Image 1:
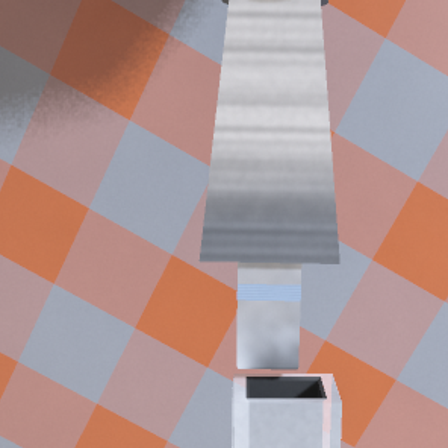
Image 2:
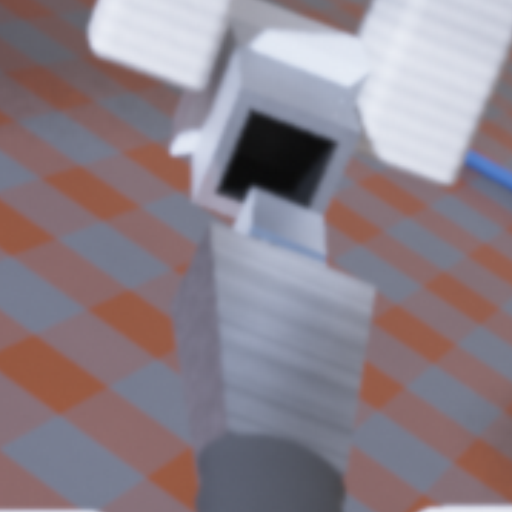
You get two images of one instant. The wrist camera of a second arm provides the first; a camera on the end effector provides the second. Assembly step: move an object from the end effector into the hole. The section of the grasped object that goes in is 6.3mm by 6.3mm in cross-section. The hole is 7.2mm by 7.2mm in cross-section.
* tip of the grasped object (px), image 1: [268, 364]
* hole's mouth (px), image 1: [284, 387]
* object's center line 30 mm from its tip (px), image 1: [273, 56]
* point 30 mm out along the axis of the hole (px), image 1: [289, 61]
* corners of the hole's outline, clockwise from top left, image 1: [249, 377], [317, 377], [323, 397], [248, 397]
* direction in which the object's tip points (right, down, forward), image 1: [-0.02, 0.96, 0.26]
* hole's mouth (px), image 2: [276, 167]
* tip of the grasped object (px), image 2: [272, 232]
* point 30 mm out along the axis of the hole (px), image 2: [297, 335]
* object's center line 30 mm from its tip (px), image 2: [272, 437]
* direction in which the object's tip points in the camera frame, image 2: [0.02, -0.58, 0.81]
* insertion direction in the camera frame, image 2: [-0.02, -0.53, 0.85]
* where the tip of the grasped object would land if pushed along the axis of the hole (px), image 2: [271, 226]
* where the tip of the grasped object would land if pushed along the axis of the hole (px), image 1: [267, 374]
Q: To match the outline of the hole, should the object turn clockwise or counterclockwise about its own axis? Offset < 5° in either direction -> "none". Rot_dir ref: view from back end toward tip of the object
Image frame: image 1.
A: none
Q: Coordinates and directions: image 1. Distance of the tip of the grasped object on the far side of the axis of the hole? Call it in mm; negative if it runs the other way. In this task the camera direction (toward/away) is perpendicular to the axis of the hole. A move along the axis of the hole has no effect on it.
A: +4.9
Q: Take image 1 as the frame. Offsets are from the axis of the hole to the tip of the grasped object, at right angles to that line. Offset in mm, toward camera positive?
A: -4.9 mm
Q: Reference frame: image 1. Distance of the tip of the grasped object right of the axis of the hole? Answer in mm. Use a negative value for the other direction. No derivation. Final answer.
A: -1.8
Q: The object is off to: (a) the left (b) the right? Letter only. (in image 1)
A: a
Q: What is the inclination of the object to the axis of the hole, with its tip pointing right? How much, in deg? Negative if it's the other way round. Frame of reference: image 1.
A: -1
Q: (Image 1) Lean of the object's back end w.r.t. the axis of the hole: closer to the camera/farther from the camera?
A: farther
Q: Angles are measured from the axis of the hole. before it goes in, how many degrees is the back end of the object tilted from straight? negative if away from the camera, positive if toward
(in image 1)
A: -5°
